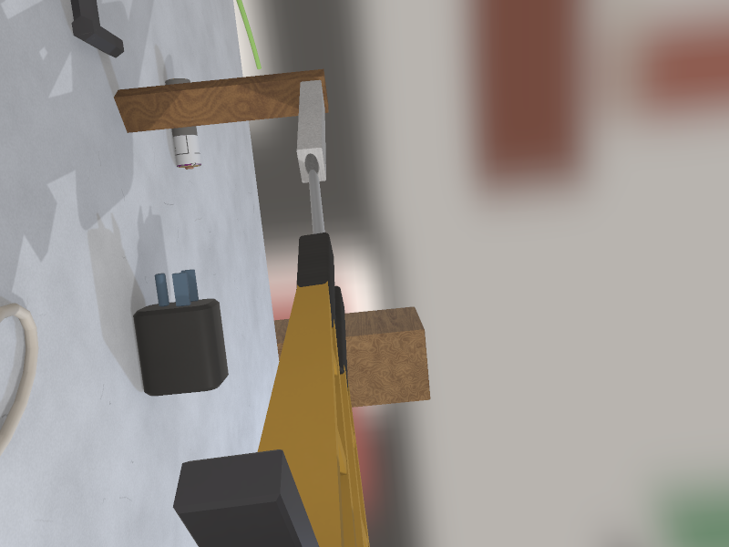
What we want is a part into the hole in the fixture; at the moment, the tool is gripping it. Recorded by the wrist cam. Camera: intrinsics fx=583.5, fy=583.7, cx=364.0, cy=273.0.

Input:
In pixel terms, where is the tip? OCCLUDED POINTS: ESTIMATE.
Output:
(314, 180)
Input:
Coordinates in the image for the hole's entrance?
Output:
(311, 165)
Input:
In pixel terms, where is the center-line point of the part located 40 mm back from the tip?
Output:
(318, 231)
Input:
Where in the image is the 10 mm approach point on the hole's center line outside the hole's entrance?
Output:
(311, 179)
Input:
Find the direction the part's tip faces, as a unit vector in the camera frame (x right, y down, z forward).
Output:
[-0.11, -0.56, 0.82]
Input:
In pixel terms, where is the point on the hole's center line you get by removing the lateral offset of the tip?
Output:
(311, 168)
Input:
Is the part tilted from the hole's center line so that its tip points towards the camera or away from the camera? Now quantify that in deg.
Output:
away, 7 deg
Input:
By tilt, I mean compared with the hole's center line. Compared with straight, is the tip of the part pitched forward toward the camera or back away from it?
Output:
The tip is pitched back away from the camera.
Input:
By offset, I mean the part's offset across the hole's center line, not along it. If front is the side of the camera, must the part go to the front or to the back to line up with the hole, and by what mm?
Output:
To the front, 5 mm.
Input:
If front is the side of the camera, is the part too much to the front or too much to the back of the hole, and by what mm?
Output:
Too much to the back, 5 mm.
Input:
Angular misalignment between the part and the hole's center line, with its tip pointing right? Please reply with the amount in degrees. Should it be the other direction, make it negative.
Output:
-2
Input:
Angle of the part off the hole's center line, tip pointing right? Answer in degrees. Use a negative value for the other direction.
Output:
-2
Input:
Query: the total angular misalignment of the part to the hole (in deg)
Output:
8 deg
